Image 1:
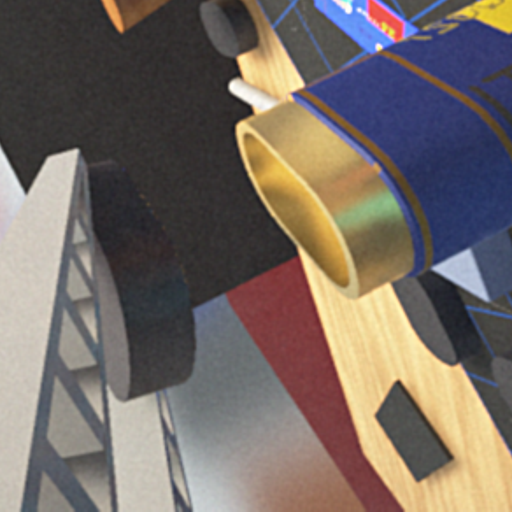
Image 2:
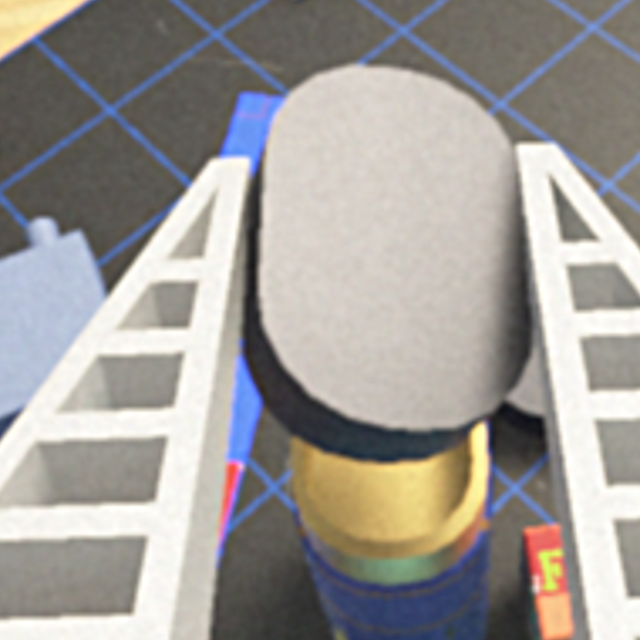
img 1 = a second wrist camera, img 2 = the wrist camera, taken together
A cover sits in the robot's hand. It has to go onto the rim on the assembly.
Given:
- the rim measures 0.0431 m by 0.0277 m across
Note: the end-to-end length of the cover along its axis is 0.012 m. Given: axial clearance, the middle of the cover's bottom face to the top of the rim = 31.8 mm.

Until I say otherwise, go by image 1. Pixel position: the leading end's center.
(142, 262)
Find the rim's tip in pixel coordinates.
(290, 205)
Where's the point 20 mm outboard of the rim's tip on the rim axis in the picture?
(202, 249)
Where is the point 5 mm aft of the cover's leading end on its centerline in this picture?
(119, 268)
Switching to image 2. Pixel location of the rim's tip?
(387, 411)
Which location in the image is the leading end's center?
(371, 278)
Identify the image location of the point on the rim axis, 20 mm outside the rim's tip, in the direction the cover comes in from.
(379, 349)
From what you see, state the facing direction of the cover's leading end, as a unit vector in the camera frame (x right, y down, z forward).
[-0.27, 0.52, 0.81]
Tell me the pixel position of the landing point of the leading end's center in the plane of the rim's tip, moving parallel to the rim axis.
(385, 385)
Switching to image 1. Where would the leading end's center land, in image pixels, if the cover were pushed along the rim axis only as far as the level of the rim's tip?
(280, 194)
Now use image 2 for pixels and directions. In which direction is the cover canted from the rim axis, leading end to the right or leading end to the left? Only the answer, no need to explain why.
Left
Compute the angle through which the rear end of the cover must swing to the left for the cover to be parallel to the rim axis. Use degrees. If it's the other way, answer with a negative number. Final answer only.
18.7
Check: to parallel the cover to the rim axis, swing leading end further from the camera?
No
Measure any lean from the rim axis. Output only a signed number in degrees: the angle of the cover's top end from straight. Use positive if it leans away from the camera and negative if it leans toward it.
-4.8
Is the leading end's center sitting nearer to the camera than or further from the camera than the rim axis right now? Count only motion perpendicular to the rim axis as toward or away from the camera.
Further
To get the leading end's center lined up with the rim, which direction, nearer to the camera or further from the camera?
Nearer
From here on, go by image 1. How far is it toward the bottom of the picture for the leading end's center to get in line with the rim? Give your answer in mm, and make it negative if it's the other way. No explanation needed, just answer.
2.9
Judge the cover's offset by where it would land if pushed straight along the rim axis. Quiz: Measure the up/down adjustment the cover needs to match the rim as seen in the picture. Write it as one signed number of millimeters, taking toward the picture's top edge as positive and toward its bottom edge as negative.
-2.9 mm
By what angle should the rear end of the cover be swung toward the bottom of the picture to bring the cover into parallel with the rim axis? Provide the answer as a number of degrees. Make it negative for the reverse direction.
10.8
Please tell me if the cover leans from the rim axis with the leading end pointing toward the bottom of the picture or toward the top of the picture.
Down
